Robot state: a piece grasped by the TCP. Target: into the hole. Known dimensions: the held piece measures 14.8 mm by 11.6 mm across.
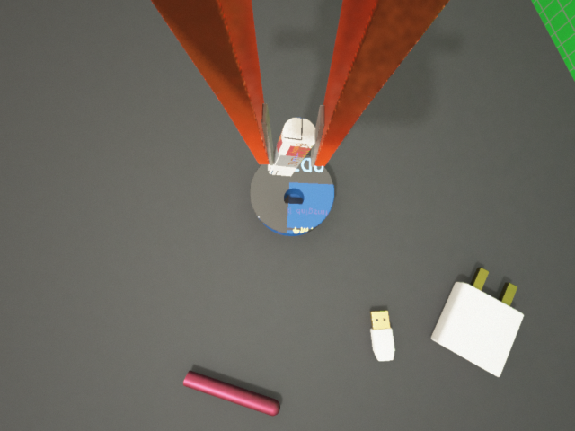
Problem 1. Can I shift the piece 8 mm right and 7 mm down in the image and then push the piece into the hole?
No. Tilt the piece's upper end 12° left, pivoting on its bottom. Then make that move, and guide it straight in.
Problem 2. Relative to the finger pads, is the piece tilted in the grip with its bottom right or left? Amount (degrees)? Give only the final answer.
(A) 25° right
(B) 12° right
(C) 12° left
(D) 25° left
C
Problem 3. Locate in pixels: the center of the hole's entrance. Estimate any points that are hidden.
(293, 198)
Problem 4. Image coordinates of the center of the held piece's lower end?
(280, 168)
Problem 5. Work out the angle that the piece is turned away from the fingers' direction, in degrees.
12°
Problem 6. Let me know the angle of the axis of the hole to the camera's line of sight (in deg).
14°
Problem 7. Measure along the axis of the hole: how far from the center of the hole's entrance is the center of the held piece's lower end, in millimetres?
Hard to tell when looking along the axis: about 40 to 61 mm. A look from the side would settle it.
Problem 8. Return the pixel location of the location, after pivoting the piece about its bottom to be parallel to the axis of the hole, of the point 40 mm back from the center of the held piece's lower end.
(277, 136)
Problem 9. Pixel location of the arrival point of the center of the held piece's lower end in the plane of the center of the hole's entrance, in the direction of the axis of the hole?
(282, 189)
